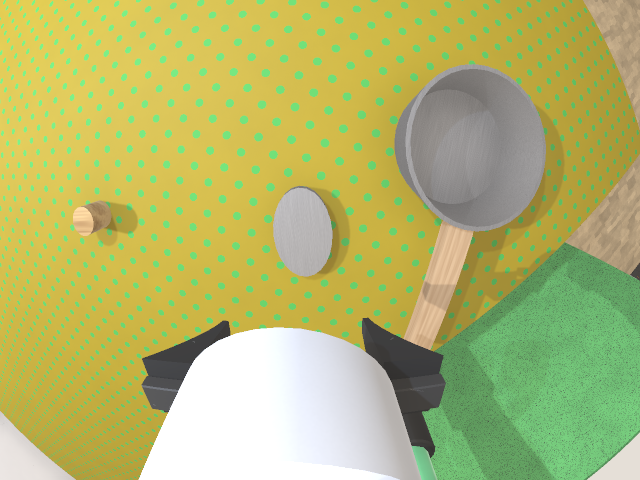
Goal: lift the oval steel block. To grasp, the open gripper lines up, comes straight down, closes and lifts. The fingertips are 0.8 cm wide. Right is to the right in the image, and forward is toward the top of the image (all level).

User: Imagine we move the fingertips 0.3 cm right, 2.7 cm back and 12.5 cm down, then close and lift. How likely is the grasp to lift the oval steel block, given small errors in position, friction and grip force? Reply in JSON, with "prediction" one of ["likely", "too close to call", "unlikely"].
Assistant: {"prediction": "unlikely"}
